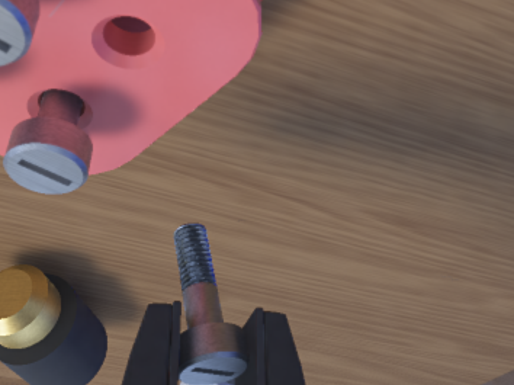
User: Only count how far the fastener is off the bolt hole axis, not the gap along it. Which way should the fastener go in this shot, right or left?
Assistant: It should go left.
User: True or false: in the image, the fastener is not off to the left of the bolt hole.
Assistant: True
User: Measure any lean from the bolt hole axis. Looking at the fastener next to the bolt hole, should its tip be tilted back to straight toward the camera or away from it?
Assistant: Its tip should be tilted back toward the camera.
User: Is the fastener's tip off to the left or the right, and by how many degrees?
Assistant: The left, 11°
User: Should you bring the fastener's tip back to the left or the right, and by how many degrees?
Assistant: The right, 11°
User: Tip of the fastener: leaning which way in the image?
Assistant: Left
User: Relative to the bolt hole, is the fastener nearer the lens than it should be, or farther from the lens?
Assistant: Farther
